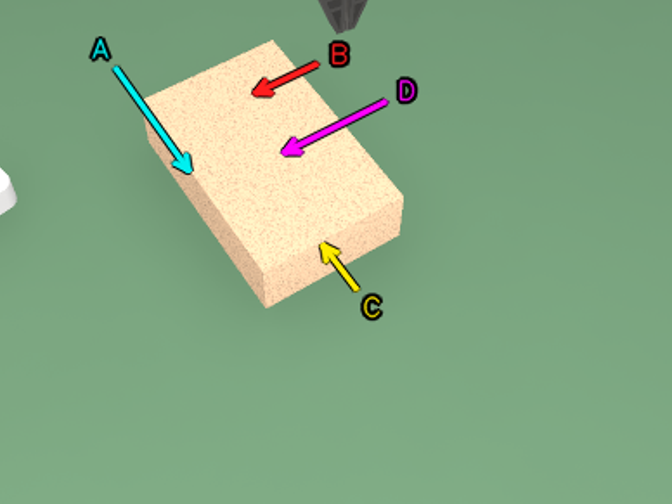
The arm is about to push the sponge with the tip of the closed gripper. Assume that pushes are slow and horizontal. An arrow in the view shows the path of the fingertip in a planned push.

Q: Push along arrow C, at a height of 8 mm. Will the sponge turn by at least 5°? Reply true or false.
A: false
